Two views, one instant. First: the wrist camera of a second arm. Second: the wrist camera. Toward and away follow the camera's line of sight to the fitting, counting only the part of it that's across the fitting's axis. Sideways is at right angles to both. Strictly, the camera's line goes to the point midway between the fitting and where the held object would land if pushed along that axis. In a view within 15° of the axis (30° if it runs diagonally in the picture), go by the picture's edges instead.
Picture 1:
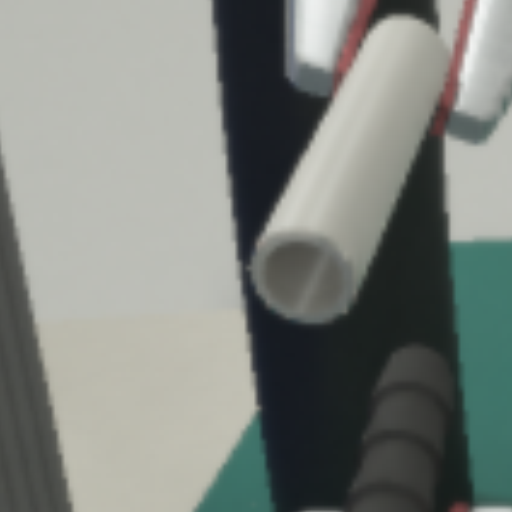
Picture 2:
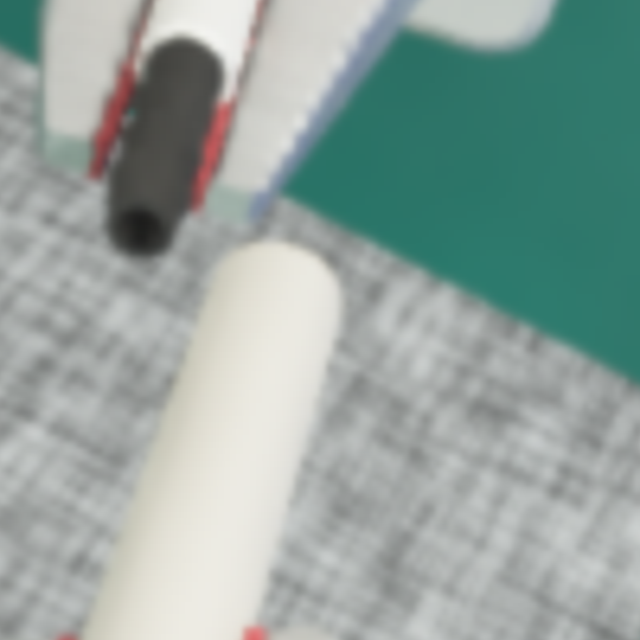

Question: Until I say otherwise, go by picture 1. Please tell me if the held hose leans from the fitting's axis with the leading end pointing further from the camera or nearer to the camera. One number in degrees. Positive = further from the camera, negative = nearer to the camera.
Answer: 0

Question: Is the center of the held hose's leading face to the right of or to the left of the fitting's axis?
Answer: Left

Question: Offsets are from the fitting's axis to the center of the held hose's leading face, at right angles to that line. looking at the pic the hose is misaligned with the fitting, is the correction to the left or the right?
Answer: to the right
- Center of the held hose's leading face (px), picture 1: (303, 278)
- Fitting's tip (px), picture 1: (418, 372)
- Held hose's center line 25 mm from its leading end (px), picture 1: (359, 159)
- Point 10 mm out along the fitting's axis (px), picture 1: (431, 312)
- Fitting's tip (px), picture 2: (139, 228)
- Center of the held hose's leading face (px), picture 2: (277, 297)
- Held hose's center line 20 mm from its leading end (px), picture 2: (229, 445)
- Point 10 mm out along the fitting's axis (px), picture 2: (120, 291)
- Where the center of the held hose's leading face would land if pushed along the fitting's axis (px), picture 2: (290, 229)
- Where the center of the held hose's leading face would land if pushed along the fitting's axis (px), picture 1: (282, 341)

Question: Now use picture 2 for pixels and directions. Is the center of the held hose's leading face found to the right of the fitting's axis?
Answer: Yes

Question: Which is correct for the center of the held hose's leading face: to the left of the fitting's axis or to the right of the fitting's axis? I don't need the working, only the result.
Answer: Right
